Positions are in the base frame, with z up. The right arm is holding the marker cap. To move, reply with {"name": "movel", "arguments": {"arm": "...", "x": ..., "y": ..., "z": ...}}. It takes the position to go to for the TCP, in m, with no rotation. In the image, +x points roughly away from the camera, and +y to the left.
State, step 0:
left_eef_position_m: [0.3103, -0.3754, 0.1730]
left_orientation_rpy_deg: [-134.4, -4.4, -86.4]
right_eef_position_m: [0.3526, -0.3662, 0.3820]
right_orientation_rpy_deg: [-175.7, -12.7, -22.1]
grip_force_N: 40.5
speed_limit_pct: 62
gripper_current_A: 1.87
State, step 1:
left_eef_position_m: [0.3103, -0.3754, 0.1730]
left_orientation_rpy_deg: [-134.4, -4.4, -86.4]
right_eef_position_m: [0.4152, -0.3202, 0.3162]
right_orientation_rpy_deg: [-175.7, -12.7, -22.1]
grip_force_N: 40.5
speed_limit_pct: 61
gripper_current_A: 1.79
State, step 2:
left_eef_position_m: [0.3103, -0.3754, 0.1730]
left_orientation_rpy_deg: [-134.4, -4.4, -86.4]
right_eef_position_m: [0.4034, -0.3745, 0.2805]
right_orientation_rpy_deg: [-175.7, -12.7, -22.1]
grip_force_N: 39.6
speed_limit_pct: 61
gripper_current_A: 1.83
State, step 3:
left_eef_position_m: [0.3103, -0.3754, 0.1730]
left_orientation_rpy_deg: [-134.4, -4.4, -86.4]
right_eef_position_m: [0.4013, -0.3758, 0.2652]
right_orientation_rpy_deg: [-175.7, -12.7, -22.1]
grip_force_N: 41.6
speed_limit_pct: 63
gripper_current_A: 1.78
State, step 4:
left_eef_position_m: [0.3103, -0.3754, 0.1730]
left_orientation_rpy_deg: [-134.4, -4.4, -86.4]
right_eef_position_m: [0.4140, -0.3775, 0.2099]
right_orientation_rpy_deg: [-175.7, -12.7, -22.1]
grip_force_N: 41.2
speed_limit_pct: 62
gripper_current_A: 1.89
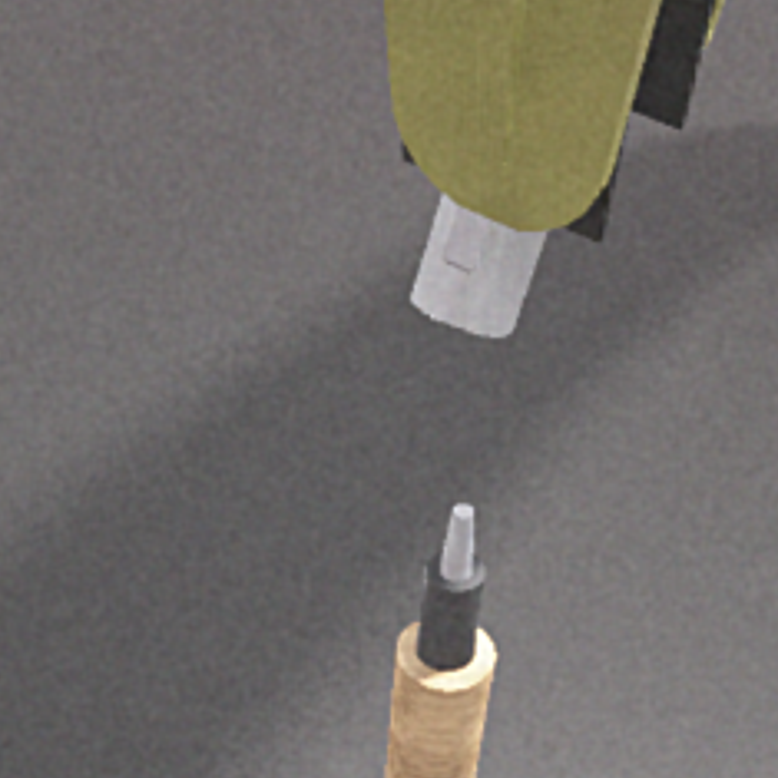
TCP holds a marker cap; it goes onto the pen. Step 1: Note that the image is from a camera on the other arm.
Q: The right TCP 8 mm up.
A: {"name": "movel", "arguments": {"arm": "right", "x": 0.4140, "y": -0.3775, "z": 0.2179}}
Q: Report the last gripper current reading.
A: 1.89 A
